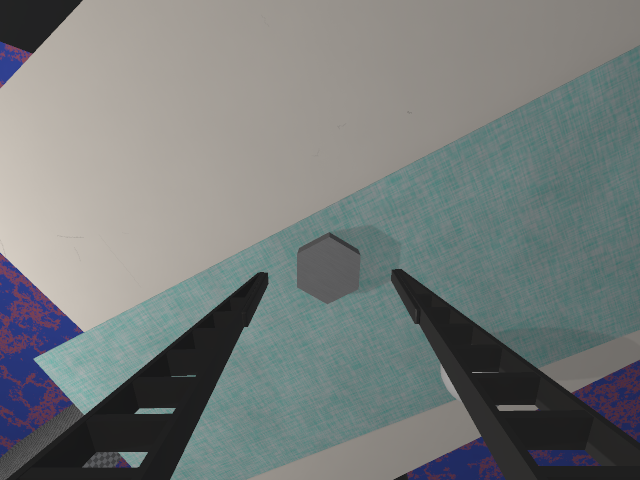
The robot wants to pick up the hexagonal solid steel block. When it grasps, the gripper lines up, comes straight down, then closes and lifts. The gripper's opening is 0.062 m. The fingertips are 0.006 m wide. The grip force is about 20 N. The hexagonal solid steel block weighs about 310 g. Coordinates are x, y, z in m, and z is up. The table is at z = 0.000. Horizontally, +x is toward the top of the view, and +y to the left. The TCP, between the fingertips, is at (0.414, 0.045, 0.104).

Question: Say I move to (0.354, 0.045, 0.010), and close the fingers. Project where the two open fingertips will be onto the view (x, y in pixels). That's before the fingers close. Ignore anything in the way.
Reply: (292, 298) and (362, 296)

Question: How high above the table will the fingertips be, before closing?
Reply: 0.010 m

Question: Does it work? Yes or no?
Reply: No
